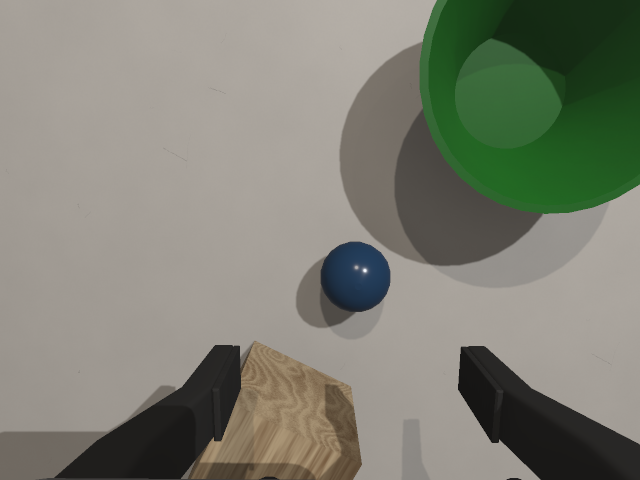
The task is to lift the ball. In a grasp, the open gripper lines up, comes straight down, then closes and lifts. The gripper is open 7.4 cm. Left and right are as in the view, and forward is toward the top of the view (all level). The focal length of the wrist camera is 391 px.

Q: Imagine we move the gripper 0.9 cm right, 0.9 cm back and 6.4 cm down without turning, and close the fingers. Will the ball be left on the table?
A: Yes
